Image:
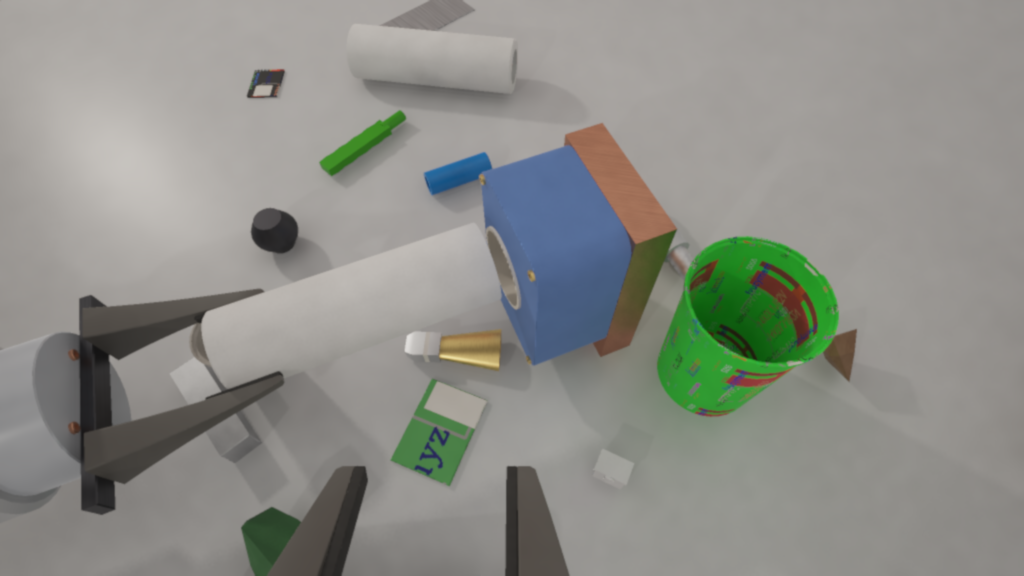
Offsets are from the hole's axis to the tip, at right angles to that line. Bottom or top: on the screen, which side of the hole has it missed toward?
top
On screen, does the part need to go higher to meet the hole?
No
